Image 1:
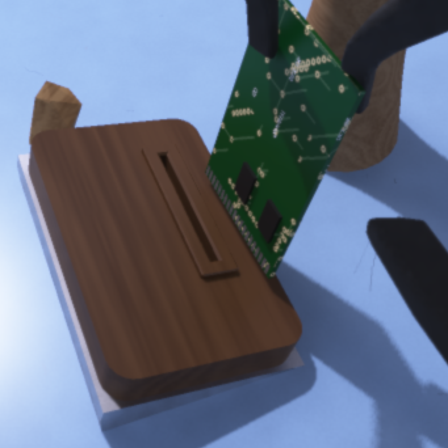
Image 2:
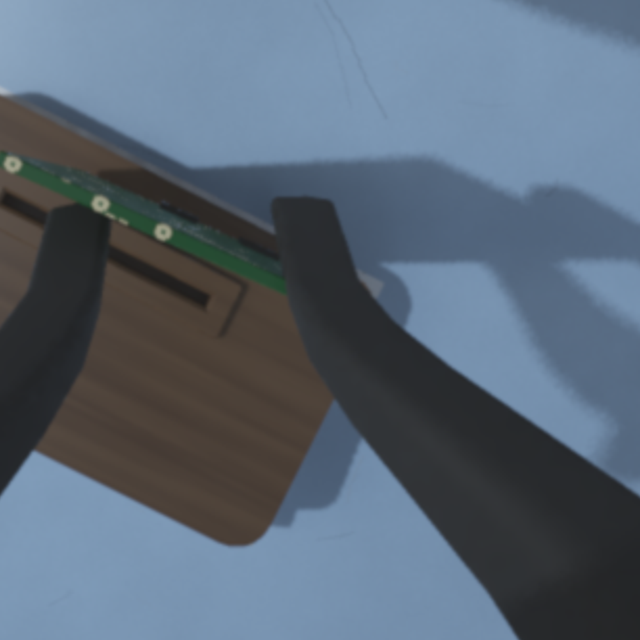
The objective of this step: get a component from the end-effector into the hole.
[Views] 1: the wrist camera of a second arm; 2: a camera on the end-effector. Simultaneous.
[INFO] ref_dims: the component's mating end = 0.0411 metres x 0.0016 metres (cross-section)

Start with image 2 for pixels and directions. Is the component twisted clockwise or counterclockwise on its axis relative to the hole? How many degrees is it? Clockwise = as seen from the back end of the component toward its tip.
3° counterclockwise

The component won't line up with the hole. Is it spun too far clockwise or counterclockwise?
It's spun 3° too far counterclockwise.

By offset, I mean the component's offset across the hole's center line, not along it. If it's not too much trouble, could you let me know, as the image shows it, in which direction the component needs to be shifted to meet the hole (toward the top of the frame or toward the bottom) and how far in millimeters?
Toward the bottom of the frame, 5.2 mm

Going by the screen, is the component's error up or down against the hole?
The error is up on the screen.

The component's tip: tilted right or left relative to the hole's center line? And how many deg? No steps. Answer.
0°

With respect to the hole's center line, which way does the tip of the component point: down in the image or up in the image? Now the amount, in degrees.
0°

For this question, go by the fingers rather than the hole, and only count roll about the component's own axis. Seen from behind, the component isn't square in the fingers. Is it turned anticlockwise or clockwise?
clockwise

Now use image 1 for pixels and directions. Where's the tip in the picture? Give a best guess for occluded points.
(237, 222)

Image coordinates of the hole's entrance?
(188, 203)

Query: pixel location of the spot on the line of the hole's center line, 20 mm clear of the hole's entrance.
(204, 154)

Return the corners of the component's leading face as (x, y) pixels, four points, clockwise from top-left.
(205, 173), (209, 172), (272, 277), (267, 278)

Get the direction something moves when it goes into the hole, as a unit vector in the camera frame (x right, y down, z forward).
[-0.19, 0.66, 0.73]

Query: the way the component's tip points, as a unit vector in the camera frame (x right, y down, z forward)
[-0.18, 0.66, 0.73]

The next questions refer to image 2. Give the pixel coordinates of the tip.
(185, 221)

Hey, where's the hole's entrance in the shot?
(106, 249)

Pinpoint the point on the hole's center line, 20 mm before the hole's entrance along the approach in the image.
(94, 257)

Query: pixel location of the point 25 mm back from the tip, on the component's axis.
(184, 226)

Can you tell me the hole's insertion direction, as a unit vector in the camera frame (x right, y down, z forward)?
[-0.03, 0.02, 1.00]

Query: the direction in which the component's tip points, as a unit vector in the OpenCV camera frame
[-0.03, 0.01, 1.00]

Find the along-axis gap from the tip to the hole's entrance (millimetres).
1.1

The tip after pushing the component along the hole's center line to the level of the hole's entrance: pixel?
(185, 221)

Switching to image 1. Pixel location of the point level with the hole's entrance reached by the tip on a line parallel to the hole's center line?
(236, 225)
